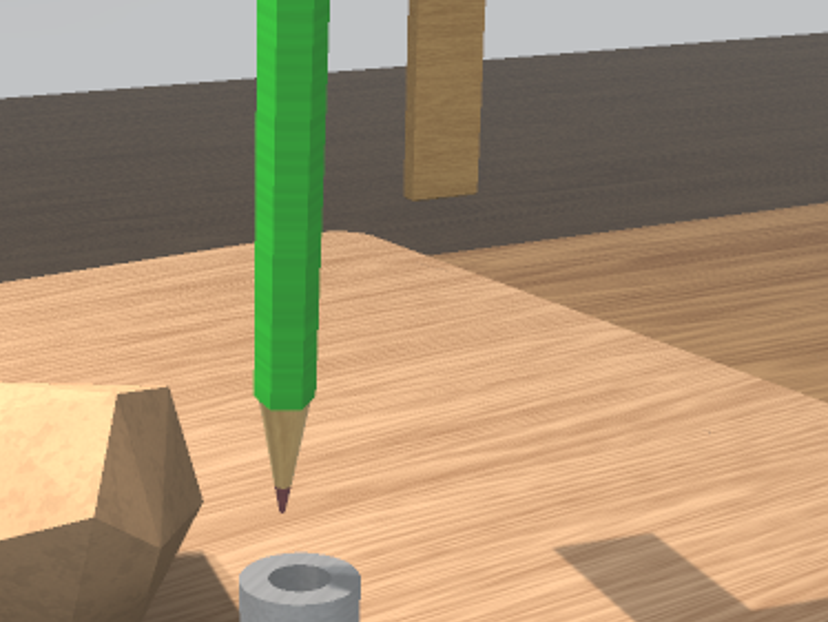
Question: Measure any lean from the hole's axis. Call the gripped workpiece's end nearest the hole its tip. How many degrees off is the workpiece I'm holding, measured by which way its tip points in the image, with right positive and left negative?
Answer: -2°
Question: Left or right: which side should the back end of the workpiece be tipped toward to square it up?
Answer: Left
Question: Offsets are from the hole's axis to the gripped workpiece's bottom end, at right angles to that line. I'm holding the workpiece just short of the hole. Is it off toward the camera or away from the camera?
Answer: It's off away from the camera.
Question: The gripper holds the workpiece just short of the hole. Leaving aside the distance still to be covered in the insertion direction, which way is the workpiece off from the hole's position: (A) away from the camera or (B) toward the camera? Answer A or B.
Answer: A
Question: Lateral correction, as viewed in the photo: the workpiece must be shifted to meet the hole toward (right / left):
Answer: Right
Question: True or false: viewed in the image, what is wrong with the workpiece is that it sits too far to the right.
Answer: False
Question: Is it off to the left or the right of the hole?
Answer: left
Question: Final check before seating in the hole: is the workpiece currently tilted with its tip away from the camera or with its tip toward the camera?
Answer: It is tilted with its tip 11° away from the camera.
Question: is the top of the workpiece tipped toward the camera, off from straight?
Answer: yes
